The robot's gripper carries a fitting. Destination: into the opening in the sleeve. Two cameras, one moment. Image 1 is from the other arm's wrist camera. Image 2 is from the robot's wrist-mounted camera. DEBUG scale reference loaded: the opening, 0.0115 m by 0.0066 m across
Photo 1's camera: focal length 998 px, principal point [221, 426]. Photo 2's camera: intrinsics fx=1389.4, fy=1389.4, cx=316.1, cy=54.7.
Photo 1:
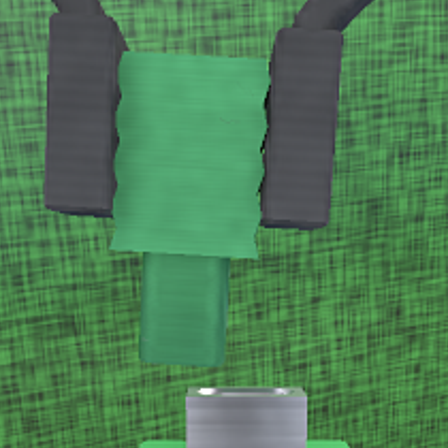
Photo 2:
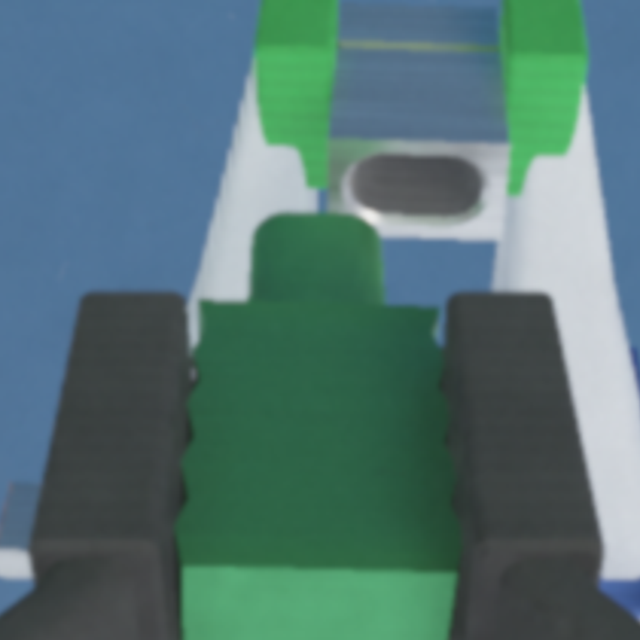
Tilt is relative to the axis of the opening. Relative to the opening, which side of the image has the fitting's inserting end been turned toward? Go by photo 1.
Left

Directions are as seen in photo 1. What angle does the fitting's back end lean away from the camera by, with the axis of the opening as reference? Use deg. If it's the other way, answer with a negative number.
-1.0

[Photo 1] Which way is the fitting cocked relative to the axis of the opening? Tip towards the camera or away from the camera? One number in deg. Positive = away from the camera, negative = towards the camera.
1.0

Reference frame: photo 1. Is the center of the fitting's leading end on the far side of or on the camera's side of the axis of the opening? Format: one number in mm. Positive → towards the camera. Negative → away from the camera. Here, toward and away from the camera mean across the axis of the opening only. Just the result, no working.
2

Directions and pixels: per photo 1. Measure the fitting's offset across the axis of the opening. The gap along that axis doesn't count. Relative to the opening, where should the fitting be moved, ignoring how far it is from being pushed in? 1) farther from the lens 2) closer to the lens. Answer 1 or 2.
1
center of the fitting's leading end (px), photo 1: [181, 362]
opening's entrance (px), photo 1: [245, 391]
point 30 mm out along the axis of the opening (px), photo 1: [246, 153]
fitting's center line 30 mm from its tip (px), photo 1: [194, 117]
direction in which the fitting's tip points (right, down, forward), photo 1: [-0.06, 0.98, 0.17]
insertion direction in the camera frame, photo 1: [0.00, 0.99, 0.16]
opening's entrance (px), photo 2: [416, 190]
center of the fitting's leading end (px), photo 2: [316, 238]
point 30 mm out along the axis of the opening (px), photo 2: [416, 462]
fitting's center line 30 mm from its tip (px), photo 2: [316, 535]
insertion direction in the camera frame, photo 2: [0.06, -0.53, 0.85]
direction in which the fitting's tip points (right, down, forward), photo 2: [0.00, -0.54, 0.84]
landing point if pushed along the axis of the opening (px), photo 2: [319, 208]
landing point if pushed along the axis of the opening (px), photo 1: [181, 393]

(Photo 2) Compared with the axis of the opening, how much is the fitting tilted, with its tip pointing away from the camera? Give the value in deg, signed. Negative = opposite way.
-0.9
